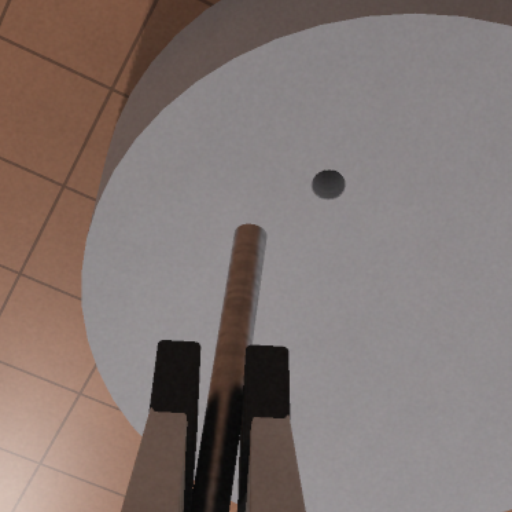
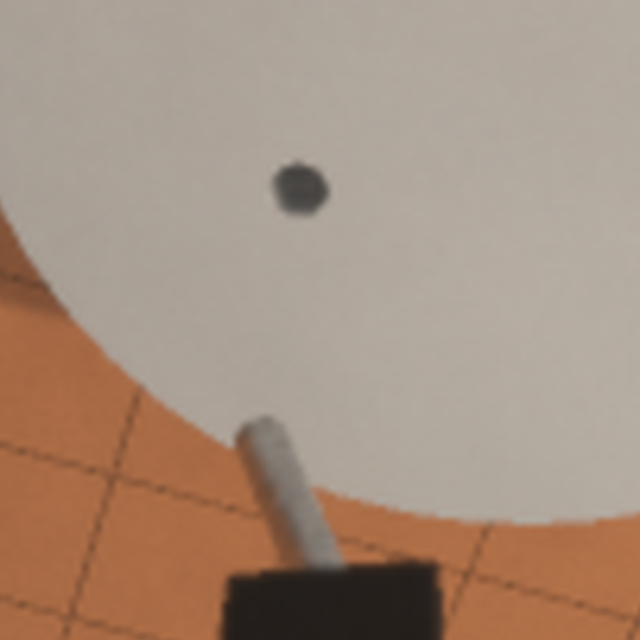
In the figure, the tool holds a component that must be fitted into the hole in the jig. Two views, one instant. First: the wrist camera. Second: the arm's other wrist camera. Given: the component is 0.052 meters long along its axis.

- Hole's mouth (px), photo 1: (328, 184)
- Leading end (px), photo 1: (250, 234)
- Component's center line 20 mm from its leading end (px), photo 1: (231, 365)
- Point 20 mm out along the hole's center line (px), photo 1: (335, 262)
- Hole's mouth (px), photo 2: (298, 190)
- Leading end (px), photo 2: (260, 439)
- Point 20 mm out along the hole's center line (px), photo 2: (284, 312)
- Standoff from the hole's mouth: 19.9 mm
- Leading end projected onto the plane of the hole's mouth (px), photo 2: (276, 310)
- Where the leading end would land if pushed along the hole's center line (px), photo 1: (252, 159)
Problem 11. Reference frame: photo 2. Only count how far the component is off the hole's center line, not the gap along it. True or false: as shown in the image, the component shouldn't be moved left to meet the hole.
True
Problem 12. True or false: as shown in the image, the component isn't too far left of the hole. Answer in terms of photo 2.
False
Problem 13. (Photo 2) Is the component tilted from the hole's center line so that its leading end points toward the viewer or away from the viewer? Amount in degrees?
0.5 degrees toward
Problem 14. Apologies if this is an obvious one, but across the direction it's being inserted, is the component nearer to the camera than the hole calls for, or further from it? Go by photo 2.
further
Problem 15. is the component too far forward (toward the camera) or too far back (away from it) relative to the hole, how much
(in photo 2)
too far back, 11.5 mm
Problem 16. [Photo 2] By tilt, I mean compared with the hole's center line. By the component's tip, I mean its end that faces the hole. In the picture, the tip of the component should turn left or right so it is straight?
right
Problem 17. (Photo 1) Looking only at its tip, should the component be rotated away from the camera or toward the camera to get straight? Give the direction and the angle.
Away from the camera, 16.9°
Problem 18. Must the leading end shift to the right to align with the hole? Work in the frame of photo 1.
Yes
